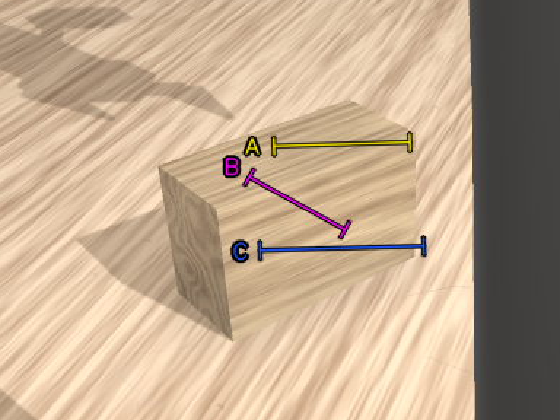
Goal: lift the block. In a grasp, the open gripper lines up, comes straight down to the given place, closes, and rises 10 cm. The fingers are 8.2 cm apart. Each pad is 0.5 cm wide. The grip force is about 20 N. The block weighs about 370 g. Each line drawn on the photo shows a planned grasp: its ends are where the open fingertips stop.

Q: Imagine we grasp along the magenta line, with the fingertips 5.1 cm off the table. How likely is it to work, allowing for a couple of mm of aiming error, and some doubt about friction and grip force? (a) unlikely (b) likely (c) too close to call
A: b
